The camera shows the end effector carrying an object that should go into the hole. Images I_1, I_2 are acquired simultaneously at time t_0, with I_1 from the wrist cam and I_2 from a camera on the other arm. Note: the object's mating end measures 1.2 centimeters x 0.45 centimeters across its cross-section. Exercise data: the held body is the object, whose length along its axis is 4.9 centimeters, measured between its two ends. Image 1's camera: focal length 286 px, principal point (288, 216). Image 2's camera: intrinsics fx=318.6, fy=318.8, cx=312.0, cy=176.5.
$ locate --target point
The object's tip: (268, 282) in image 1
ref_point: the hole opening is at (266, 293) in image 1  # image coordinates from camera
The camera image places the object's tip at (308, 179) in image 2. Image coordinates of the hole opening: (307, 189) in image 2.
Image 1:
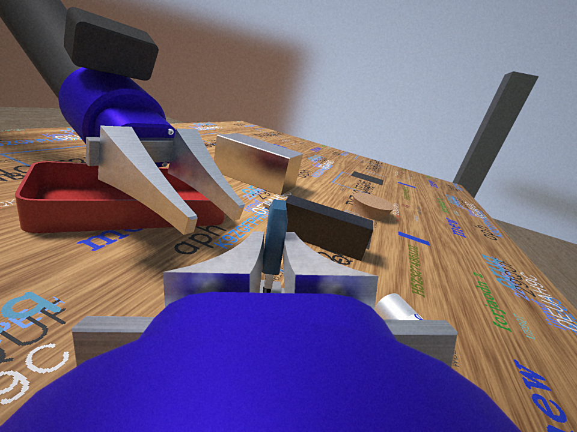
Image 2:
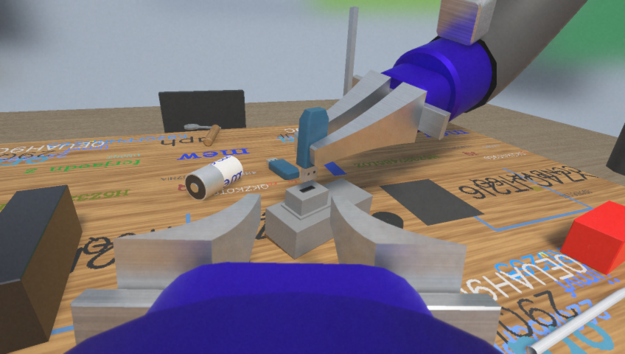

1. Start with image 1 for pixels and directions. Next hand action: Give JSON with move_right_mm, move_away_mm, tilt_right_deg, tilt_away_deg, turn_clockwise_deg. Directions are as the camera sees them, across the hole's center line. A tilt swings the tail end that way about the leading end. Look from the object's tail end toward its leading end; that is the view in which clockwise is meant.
{"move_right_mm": 0.1, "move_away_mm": -0.1, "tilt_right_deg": 0, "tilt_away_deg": 0, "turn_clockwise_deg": 0}
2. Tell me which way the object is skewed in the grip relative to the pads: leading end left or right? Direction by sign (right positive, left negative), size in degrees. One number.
-6
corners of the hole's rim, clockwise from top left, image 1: (263, 286), (271, 287), (270, 300), (262, 300)
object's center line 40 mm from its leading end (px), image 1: (277, 220)
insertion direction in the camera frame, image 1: [-0.15, 0.90, 0.41]
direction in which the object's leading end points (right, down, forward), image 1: [-0.14, 0.90, 0.41]
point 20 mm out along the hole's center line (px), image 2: (310, 163)
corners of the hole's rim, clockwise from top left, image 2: (298, 190), (311, 185), (316, 188), (303, 193)
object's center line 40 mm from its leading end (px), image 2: (313, 123)
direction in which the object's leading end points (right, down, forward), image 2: [-0.09, 0.88, 0.47]
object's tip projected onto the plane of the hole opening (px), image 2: (307, 189)
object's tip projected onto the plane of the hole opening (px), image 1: (266, 293)
